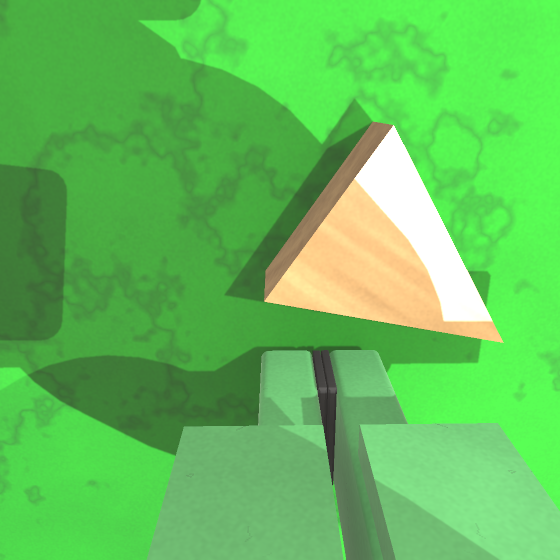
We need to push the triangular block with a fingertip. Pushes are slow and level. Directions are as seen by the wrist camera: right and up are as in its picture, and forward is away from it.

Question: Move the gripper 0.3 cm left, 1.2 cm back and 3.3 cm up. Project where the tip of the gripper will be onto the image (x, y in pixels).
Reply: [310, 249]

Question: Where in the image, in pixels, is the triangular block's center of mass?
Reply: [378, 248]

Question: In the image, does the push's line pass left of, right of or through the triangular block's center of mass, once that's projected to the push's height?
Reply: Left of it

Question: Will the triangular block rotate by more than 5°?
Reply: Yes
